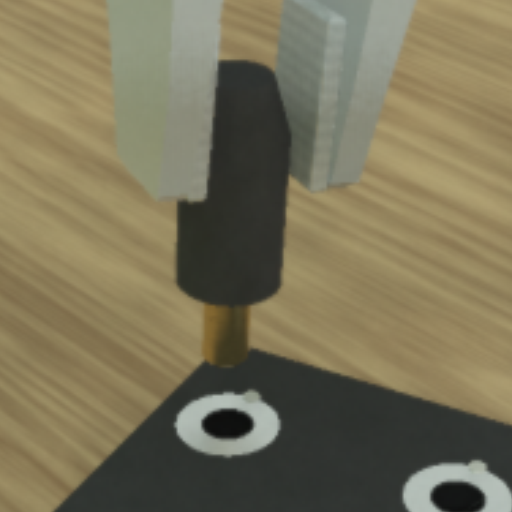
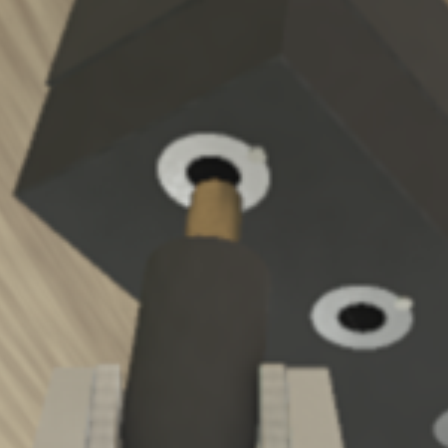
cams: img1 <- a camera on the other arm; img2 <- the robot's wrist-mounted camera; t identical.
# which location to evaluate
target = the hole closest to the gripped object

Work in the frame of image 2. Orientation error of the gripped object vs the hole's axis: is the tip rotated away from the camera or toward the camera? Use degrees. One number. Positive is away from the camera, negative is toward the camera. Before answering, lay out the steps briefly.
Tip at (217, 194)
30 mm back along its center line: (186, 444)
If it were straight, that would be at (174, 440)
The difference has a component of 1.4 px away from the camera
At about 5.93 px/mm, that's 1.4 / 5.93 = 0.2 mm
Its rear end leans asin(0.2 / 30) = 0° that way
Answer: 0
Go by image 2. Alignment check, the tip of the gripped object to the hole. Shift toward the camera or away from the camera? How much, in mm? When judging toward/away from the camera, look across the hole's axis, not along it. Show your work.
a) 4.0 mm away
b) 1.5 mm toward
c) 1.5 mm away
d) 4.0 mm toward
Image 2: tip at (217, 194), hole at (213, 174)
Image 1: tip at (224, 358), hole at (227, 424)
Let g be the gap along the axis, d the offset away from image 2's camera, and s the offset to the right in image 2
s ≈ 0.7 mm
In image 2 it looks 1.9 mm out along the axis: 0.72 g + 0.7 d = 1.9
In image 1 it looks 7.7 mm out along the axis: 0.81 g - 0.57 d + 0.16 s = 7.7
Solving: g = 6.5 mm, d = -4.0 mm
Answer: a
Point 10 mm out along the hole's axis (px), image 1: (228, 353)
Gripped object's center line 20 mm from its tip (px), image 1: (231, 209)
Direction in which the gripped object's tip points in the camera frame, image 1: [-0.06, 0.87, 0.49]
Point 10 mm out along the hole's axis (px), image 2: (201, 243)
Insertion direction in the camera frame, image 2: [0.14, -0.65, 0.74]
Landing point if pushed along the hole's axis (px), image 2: (224, 150)
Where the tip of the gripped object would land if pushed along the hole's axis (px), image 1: (224, 403)
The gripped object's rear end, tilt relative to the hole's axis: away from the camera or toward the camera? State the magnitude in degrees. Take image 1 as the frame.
0 degrees
